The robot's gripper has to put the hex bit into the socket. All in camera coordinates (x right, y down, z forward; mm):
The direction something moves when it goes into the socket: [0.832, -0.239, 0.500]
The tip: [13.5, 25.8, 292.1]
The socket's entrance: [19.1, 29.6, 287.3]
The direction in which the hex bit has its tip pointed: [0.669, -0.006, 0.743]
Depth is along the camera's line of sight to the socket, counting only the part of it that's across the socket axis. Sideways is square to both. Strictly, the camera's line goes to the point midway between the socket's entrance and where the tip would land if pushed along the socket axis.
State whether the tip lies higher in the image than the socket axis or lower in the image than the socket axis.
Higher
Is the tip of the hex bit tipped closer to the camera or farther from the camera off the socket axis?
Farther
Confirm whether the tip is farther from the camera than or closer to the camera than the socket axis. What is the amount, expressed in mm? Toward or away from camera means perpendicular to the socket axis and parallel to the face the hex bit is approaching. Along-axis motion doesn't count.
Farther, 5.6 mm
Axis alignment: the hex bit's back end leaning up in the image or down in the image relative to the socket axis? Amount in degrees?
Up, 8 degrees
